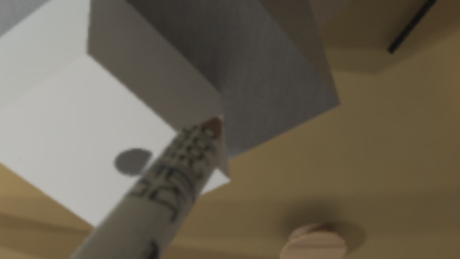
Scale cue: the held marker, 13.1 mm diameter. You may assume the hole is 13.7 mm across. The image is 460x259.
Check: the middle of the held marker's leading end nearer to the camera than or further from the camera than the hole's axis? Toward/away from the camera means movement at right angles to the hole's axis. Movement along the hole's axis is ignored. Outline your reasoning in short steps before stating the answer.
Leading end at [221, 115], hole at [136, 163]
Gap along the axis ≈ 1.8 mm
Pushed straight in, it lands at [220, 111]
Its miss has a component of 47.5 px nearer to the camera
Scale that way ≈ 2.19 px/mm
Offset = 47.5 / 2.19 = 21.7 mm
Answer: nearer

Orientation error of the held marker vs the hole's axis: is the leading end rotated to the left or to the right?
right

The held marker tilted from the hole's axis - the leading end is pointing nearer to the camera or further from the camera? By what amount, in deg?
further, 29°

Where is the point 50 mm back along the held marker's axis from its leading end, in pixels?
[174, 180]

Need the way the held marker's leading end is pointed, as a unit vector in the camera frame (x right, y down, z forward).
[0.40, -0.33, 0.86]
